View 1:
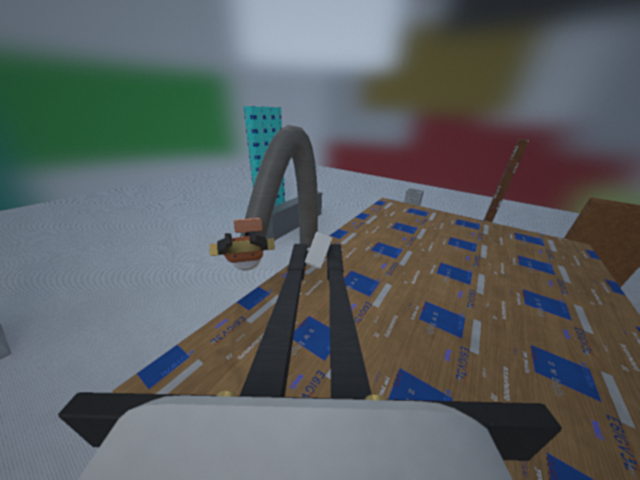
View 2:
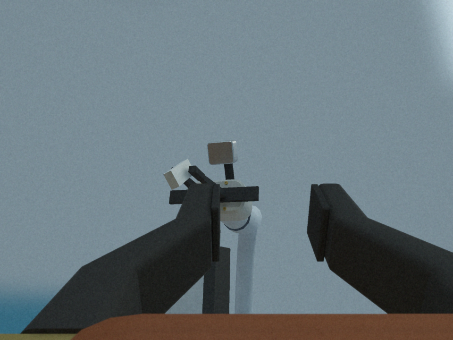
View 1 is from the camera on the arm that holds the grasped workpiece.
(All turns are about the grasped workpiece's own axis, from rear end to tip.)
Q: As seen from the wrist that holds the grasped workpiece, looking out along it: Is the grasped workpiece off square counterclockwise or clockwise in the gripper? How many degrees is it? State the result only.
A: clockwise, 20°

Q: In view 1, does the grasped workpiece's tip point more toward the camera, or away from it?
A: away

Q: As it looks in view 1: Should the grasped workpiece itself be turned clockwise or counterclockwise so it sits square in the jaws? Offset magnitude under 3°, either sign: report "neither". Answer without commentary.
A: counterclockwise

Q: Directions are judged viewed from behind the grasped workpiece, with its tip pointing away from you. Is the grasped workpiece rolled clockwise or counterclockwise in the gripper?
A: clockwise

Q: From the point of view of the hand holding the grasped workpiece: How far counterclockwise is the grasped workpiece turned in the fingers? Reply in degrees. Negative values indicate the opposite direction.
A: -20
